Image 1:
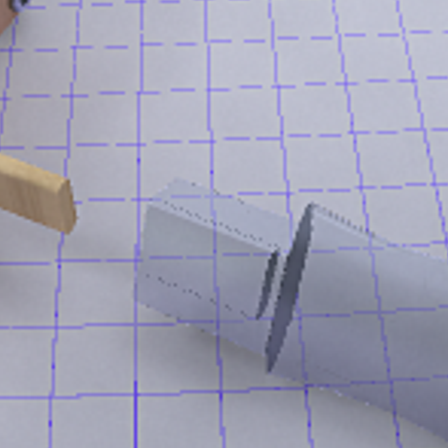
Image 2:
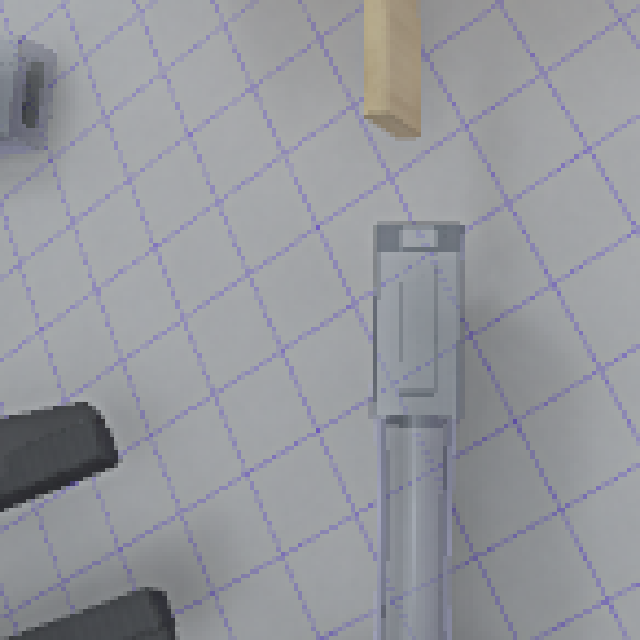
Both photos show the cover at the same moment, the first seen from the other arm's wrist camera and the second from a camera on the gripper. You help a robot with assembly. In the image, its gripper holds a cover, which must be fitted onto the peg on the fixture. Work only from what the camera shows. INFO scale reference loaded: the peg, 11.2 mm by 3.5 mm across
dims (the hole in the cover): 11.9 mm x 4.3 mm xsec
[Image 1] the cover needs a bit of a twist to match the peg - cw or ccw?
ccw
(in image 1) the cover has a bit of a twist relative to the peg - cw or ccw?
cw
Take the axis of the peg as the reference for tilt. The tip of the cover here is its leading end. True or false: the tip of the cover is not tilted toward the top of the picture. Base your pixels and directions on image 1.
False
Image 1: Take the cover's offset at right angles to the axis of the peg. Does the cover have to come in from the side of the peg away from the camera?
Yes
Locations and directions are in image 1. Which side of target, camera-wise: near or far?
Far.
